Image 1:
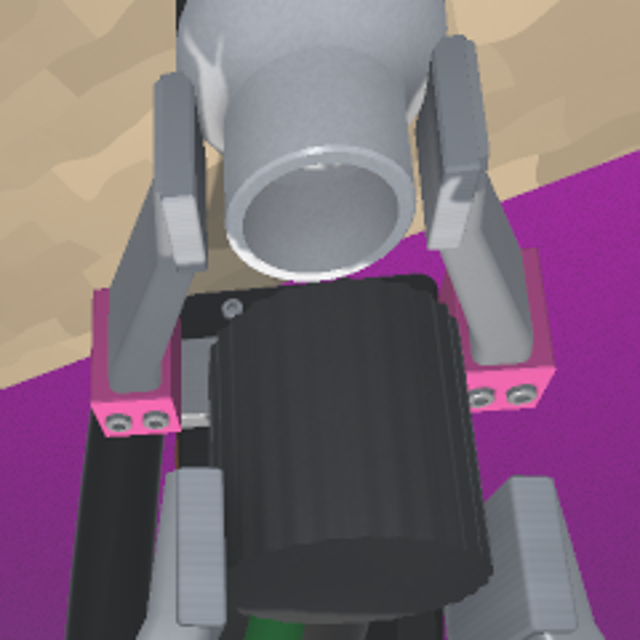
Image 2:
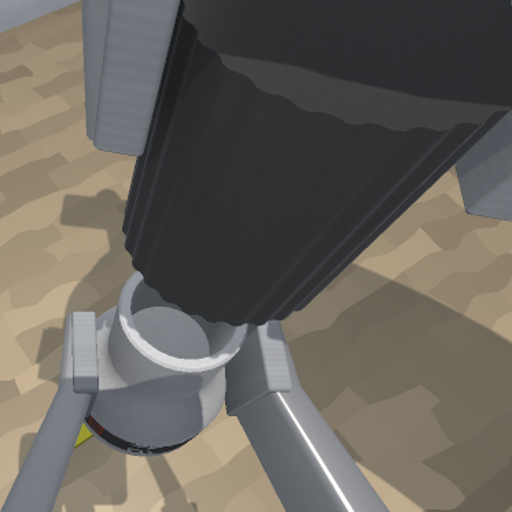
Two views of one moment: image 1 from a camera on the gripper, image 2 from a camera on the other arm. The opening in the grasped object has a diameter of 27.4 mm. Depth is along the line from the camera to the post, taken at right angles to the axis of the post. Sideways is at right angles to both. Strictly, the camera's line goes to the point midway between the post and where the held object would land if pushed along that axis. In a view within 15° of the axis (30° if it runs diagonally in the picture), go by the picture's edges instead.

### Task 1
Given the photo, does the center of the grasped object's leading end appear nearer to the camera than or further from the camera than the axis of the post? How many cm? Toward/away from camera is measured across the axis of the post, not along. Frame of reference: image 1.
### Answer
0.1 cm nearer
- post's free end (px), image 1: [319, 223]
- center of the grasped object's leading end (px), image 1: [331, 357]
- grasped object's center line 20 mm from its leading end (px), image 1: [341, 498]
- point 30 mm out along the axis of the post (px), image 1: [332, 412]
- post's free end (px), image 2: [183, 310]
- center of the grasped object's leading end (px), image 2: [224, 235]
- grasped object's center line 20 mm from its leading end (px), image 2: [289, 119]
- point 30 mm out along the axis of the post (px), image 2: [244, 201]
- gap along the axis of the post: 2.2 cm
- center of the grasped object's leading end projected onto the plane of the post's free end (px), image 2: [184, 308]
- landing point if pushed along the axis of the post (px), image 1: [321, 220]
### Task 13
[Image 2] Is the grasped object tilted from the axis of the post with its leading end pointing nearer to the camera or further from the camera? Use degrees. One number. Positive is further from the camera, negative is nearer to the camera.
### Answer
0
